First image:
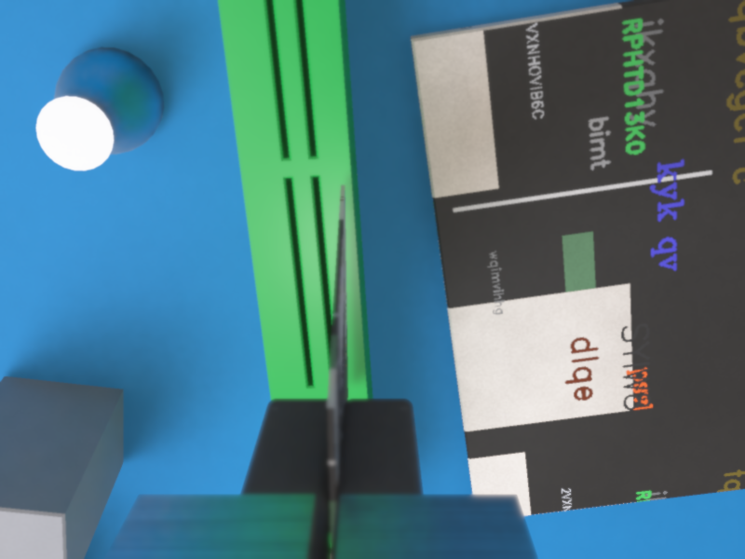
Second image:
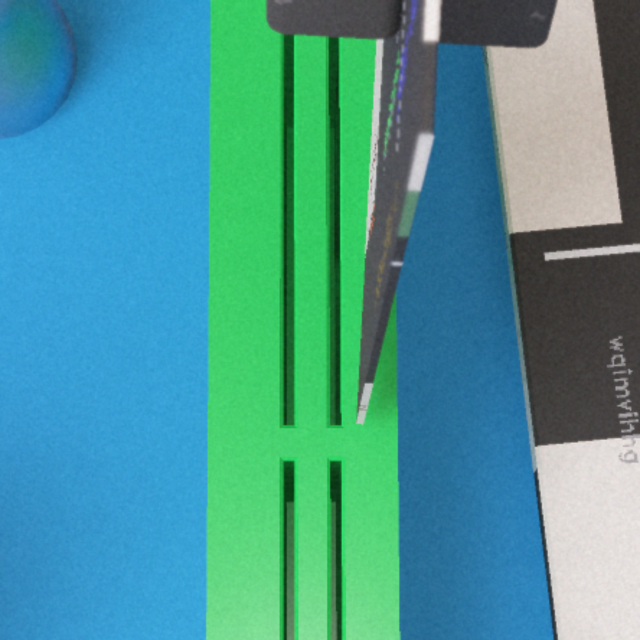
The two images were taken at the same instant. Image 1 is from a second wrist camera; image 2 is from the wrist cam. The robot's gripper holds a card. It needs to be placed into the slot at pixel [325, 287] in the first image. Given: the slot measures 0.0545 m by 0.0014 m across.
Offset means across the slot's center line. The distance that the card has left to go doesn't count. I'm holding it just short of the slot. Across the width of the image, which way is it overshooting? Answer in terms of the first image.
To the right.

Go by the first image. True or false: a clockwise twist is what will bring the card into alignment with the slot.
False

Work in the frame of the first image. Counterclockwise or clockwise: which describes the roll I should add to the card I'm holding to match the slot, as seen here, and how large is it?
Counterclockwise, 3°.
